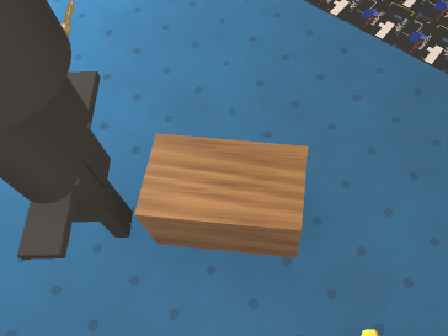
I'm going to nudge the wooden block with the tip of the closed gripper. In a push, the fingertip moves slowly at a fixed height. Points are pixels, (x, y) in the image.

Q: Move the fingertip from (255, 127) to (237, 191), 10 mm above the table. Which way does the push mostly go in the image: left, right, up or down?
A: down

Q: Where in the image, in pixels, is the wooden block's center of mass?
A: (228, 197)

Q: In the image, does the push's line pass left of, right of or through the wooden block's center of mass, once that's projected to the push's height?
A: Through it

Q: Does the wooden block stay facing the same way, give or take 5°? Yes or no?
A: Yes
